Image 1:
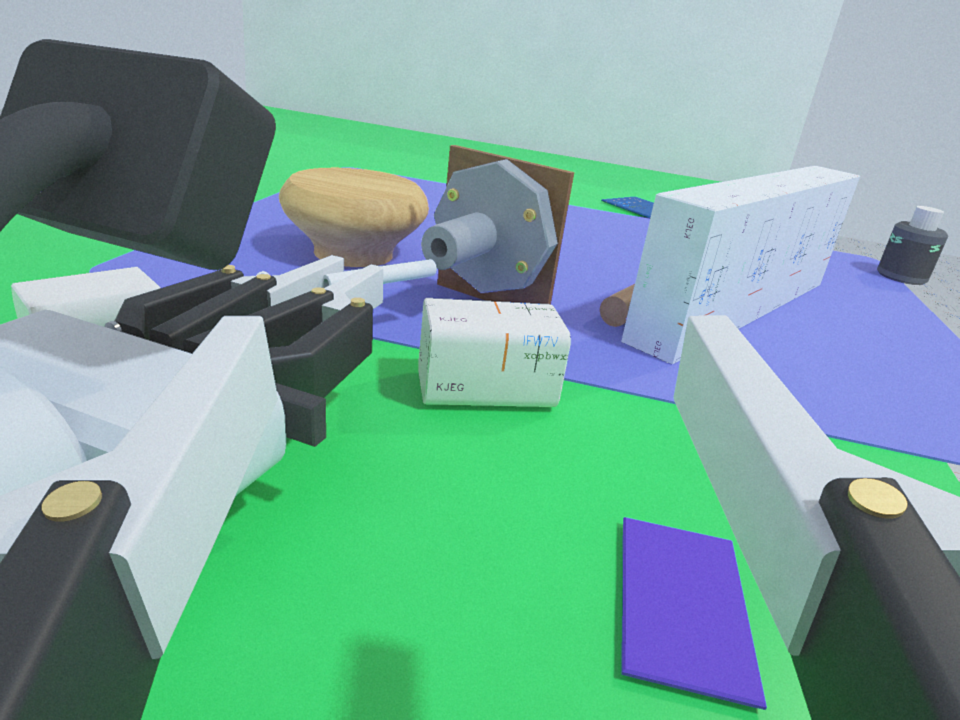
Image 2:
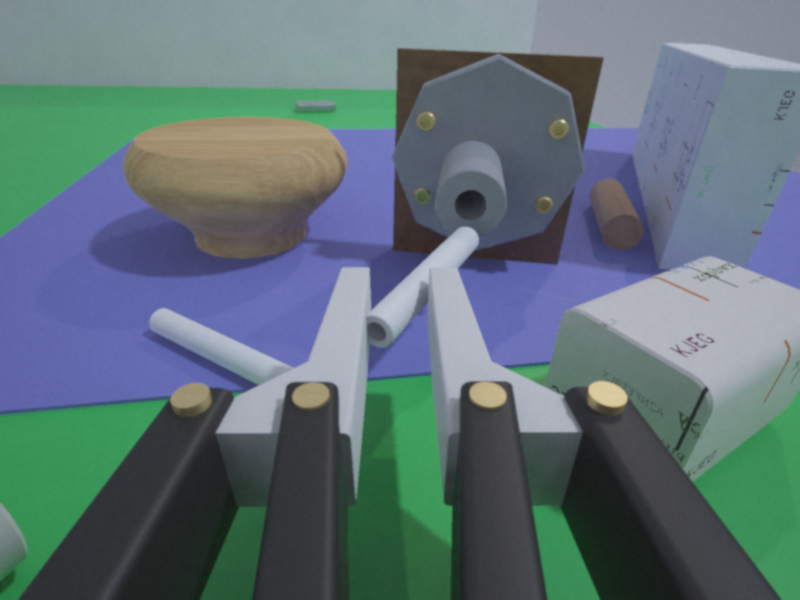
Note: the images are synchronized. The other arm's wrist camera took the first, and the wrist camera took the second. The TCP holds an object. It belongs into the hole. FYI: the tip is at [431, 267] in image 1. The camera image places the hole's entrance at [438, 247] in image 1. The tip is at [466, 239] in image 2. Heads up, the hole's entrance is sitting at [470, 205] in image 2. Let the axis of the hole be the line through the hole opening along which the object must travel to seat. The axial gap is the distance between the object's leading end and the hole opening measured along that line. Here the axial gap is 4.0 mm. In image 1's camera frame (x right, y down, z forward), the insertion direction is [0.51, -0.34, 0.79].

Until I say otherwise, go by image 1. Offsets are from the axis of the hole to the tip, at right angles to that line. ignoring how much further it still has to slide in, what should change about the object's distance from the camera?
make it closer

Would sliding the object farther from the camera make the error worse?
Yes

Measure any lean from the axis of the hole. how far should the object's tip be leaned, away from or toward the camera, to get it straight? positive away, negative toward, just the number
+16°

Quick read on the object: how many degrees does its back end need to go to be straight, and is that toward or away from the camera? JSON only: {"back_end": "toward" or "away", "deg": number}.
{"back_end": "toward", "deg": 16}

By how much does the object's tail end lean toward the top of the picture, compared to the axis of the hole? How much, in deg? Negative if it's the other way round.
10

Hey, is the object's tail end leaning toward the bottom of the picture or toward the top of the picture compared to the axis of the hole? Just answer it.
Up
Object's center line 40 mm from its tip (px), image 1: [347, 280]
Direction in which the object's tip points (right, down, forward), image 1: [0.75, -0.21, 0.62]
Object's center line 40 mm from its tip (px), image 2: [398, 308]
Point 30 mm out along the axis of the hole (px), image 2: [469, 254]
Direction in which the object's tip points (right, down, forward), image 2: [0.44, -0.44, 0.78]
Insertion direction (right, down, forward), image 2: [0.13, -0.51, 0.85]
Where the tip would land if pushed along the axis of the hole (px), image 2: [466, 233]
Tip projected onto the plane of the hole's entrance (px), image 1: [436, 265]

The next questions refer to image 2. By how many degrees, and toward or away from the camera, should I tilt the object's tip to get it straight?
2 degrees, toward the camera.
